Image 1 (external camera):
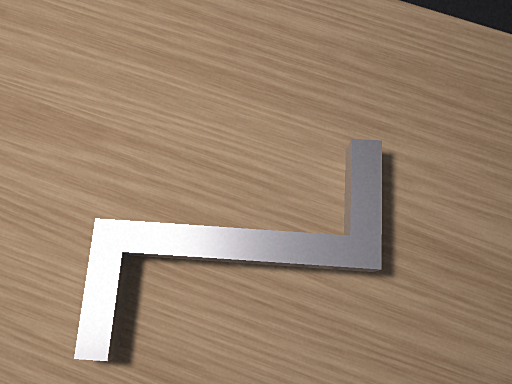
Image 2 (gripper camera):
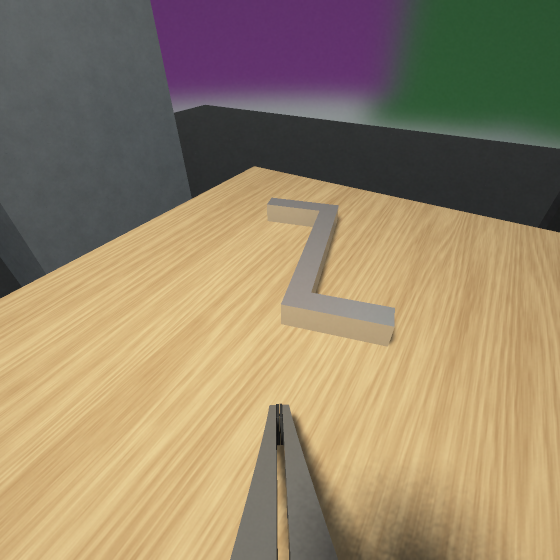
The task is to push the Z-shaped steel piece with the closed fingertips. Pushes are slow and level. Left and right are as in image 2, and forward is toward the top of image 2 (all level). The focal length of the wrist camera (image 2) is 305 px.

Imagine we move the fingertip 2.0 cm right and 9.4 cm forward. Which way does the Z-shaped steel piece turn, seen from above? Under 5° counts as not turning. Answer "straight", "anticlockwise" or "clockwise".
straight
